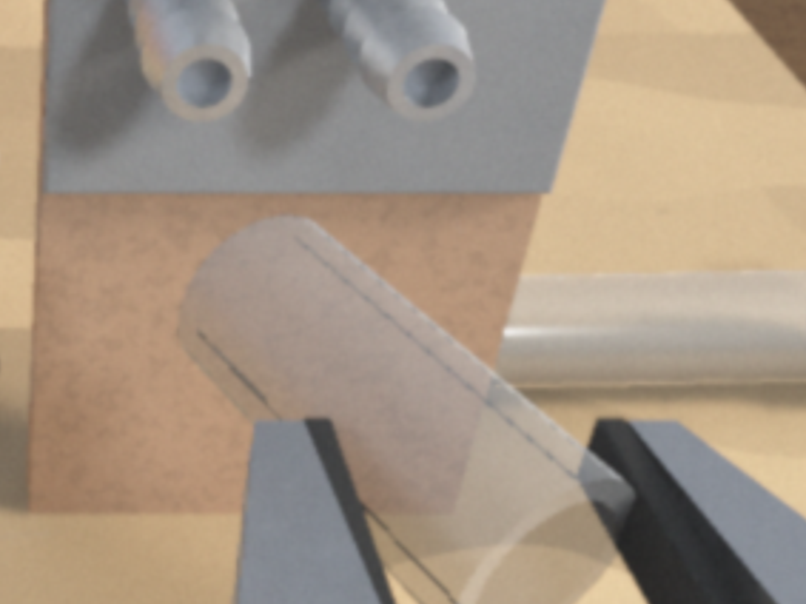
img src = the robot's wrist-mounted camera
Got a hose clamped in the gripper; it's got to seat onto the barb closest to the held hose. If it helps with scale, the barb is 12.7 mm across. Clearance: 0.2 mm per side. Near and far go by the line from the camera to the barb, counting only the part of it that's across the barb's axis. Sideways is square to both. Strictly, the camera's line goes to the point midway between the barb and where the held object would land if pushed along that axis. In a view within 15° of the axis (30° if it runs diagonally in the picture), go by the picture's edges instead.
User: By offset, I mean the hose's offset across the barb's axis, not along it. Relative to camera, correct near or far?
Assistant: Near
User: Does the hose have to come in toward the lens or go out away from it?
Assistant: in
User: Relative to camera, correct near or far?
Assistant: Near
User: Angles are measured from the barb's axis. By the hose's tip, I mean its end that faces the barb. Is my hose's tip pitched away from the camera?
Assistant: No.
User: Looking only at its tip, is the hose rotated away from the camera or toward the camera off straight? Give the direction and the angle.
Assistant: Toward the camera, 10.8°
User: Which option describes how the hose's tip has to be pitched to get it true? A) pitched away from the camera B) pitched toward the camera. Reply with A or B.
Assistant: A
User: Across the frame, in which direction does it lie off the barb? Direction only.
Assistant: left
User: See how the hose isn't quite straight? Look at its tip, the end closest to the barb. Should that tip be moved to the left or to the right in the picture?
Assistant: Right
